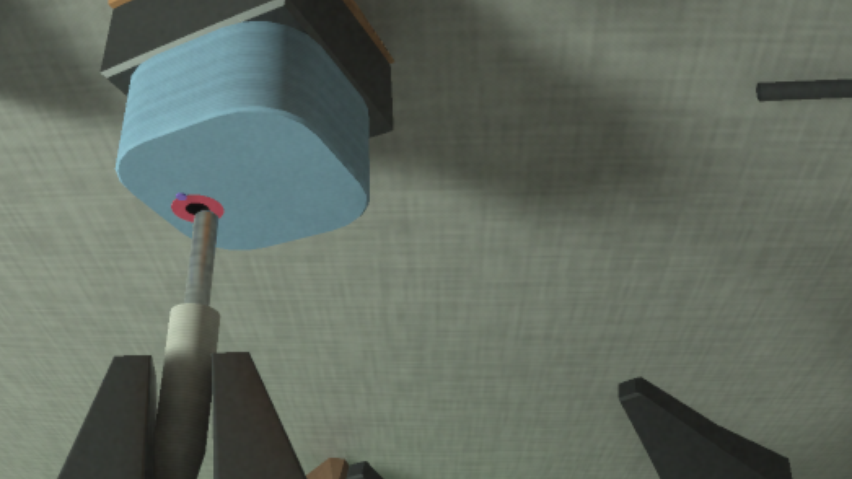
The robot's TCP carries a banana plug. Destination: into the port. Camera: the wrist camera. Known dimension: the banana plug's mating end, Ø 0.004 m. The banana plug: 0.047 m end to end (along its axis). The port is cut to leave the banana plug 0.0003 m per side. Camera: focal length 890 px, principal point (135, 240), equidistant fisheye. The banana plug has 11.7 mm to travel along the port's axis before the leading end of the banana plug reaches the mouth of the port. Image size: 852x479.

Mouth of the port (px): (197, 209)
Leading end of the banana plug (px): (207, 214)
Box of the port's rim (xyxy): [185, 202, 209, 215]
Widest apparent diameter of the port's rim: 25 px
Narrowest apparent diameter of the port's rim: 13 px
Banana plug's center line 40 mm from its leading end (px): (178, 451)
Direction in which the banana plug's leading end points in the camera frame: [0.14, -0.86, 0.49]
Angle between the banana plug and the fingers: 8 degrees
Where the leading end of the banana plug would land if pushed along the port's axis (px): (213, 156)

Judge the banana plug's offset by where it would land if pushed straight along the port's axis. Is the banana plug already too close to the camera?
Yes

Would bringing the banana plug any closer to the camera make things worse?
Yes

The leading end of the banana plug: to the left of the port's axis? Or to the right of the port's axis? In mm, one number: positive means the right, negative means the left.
+1.8

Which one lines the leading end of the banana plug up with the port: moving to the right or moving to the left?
Left
